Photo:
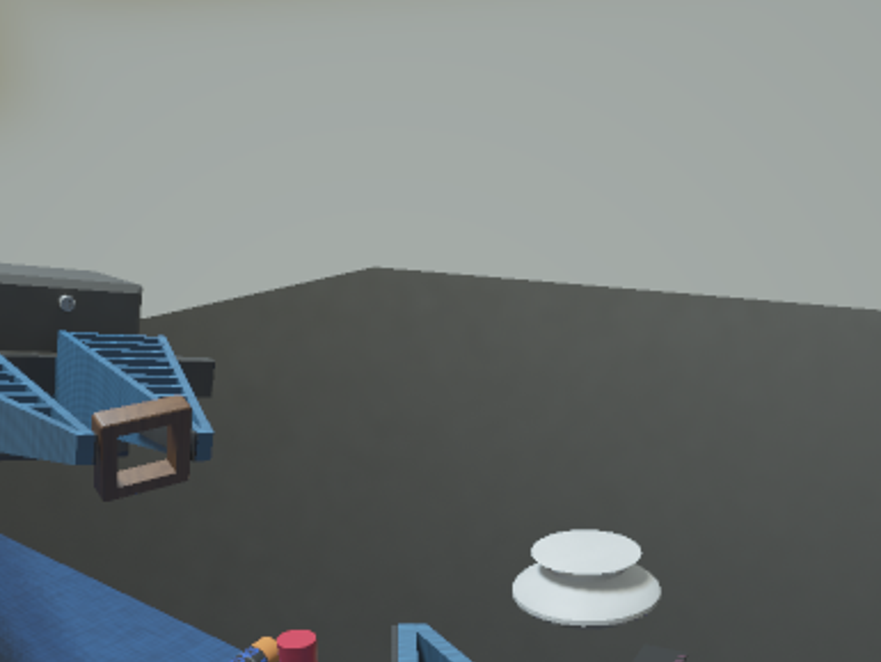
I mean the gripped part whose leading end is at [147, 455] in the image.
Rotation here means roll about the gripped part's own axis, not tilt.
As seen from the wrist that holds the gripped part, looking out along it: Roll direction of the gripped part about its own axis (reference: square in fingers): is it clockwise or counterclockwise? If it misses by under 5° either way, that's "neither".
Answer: clockwise
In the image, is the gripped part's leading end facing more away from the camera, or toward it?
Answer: toward
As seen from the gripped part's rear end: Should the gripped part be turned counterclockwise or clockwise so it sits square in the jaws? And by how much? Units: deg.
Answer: 14° counterclockwise
